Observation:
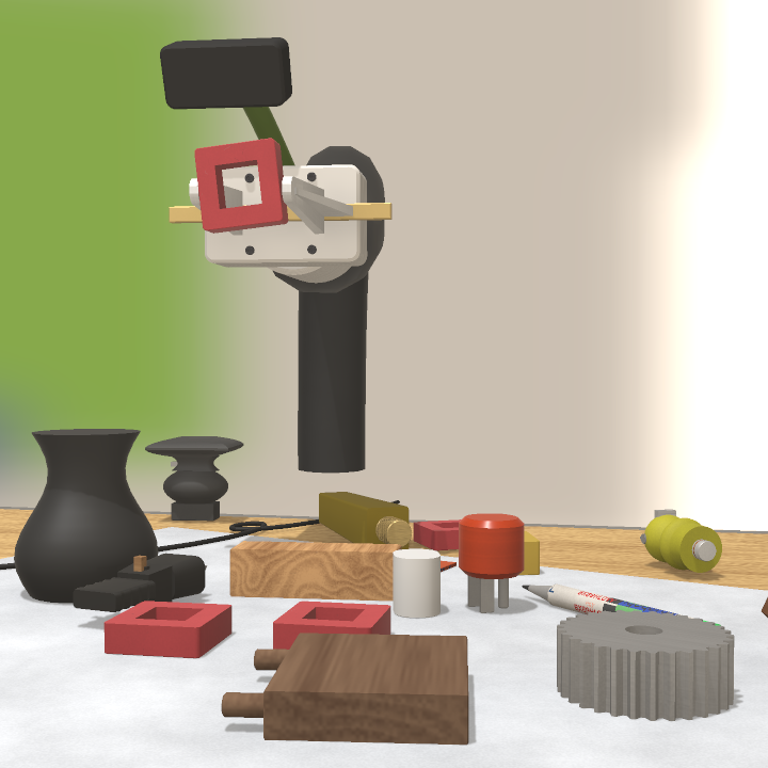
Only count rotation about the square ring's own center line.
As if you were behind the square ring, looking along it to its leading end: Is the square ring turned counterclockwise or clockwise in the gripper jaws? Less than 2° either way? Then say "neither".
clockwise

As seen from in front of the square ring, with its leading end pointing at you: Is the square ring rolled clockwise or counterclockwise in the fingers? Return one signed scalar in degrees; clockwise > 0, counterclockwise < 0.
-6.2

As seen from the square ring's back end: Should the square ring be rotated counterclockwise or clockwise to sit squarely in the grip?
counterclockwise

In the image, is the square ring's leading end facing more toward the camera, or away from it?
toward
